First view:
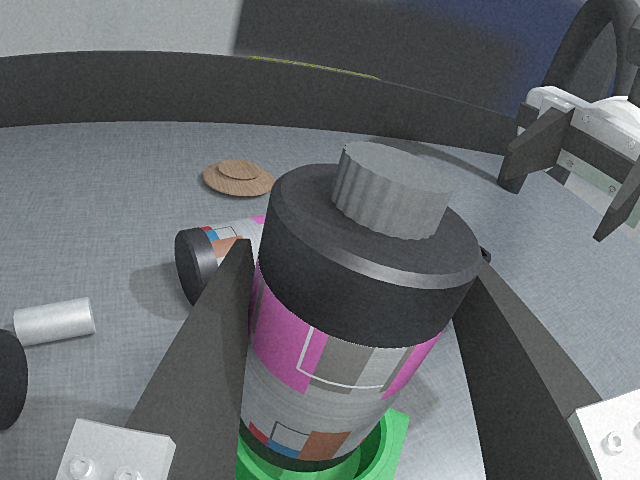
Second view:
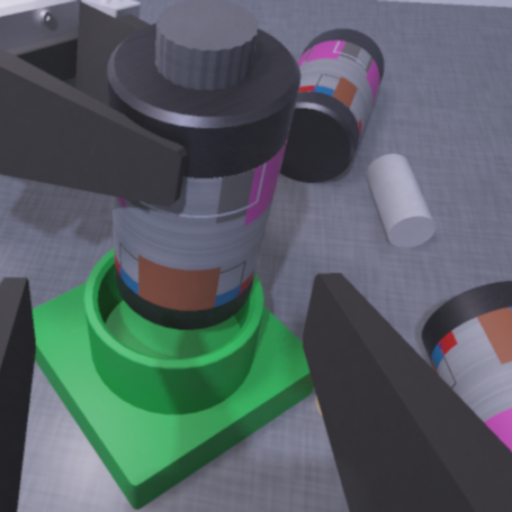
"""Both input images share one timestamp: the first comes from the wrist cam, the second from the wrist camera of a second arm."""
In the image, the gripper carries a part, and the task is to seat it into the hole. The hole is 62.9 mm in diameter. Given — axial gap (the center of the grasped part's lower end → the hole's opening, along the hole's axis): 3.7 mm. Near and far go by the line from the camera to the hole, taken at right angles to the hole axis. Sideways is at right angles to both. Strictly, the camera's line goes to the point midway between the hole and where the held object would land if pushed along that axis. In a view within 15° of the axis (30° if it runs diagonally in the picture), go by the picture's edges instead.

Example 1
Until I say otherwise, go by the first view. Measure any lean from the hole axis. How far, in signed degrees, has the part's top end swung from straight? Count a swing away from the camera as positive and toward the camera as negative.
+3°
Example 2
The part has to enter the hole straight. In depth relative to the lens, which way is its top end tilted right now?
Away from the lens
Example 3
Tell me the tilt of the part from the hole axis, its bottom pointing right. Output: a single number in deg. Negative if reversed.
0
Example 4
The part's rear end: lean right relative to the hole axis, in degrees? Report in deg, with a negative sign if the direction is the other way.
0
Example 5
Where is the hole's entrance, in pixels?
(314, 419)
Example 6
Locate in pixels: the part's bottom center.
(299, 413)
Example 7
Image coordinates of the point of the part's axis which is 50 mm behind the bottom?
(331, 338)
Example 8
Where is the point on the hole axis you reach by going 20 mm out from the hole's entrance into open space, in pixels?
(325, 398)
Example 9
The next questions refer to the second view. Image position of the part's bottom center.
(183, 276)
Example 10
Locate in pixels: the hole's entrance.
(173, 292)
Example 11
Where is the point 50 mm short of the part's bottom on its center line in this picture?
(191, 186)
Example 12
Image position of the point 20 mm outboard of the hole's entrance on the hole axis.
(174, 259)
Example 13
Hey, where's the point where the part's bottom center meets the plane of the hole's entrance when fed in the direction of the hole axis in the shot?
(183, 282)
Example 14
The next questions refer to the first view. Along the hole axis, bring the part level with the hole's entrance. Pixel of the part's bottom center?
(297, 417)
